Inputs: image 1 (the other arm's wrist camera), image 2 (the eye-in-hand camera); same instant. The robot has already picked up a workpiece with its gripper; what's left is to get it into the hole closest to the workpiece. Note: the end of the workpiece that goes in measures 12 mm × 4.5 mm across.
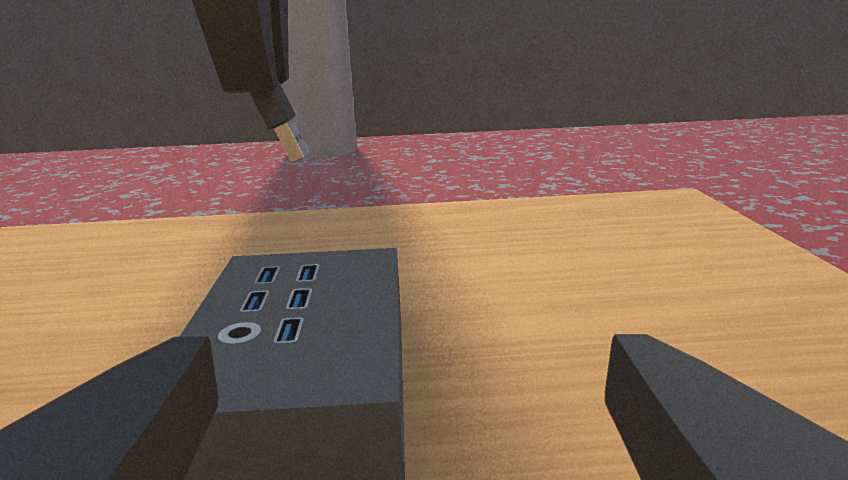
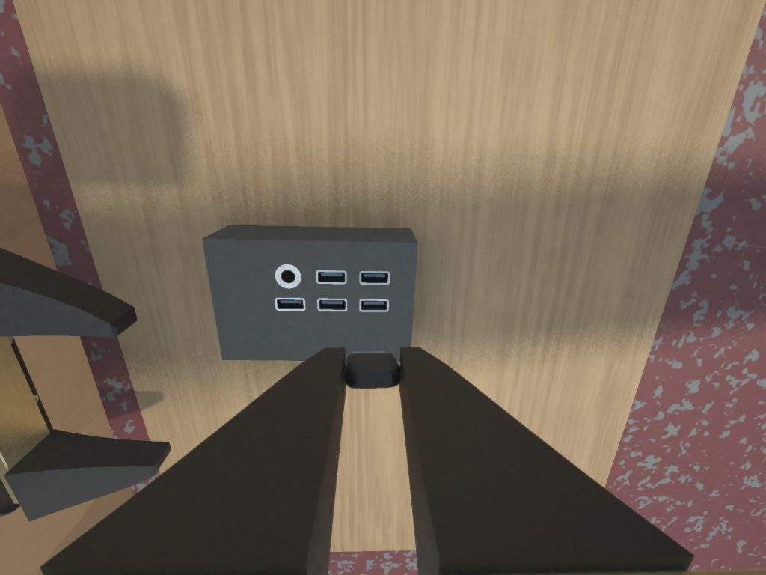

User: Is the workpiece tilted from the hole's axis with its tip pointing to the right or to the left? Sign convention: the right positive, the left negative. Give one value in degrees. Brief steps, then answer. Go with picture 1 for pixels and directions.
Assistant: Tip at [301, 157]
20 mm back along its center line: [270, 98]
If it were straight, that would be at [293, 93]
The difference has a component of 23.6 px to the left
At about 3.31 px/mm, that's 23.6 / 3.31 = 7.1 mm
Its rear end leans asin(7.1 / 20) = 21° that way, so its tip points to the right
Answer: 21

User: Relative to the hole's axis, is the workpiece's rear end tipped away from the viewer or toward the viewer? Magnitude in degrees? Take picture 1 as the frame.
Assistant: away, 7 degrees

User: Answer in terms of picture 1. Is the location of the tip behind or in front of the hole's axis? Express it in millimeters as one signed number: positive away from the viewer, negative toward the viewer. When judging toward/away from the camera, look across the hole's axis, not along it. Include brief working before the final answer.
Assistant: Picture 1: tip at [301, 157], hole at [307, 272]
Picture 2: tip at [369, 357], hole at [374, 305]
Let g be the gap along the axis, d the offset away from picture 1's camera, and s the offset to the right in picture 1
s ≈ 2.1 mm
In picture 1 it looks 37.0 mm out along the axis: 0.92 g + 0.4 d = 37.0
In picture 2 it looks -2.0 mm across the axis (right is positive): 0.99 d + 0.15 s = -2.0
Solving: g = 41.2 mm, d = -2.3 mm
Answer: -2.3

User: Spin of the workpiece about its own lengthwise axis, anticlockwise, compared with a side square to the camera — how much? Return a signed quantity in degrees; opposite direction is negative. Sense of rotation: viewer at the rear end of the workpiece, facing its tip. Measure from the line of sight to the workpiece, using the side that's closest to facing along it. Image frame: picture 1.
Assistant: -12
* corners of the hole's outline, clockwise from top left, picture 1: [303, 265], [317, 265], [312, 279], [298, 280]
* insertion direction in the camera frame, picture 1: [0.04, 0.93, 0.36]
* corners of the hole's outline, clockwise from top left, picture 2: [361, 300], [387, 300], [386, 310], [360, 310]
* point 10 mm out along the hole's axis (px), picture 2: [374, 314]
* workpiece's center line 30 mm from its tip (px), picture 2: [373, 376]
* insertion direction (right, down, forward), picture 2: [-0.02, -0.37, 0.93]
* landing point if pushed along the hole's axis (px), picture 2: [369, 310]
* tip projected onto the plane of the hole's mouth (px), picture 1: [314, 274]

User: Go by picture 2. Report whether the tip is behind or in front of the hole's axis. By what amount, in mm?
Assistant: behind, 2.5 mm

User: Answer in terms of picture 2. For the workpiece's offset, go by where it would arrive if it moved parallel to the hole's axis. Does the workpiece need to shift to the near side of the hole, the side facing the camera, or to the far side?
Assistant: near

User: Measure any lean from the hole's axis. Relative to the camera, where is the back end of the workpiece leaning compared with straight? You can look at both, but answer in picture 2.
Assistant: Toward the camera

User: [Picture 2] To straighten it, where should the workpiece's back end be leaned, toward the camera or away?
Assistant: It should be leaned away from the camera.
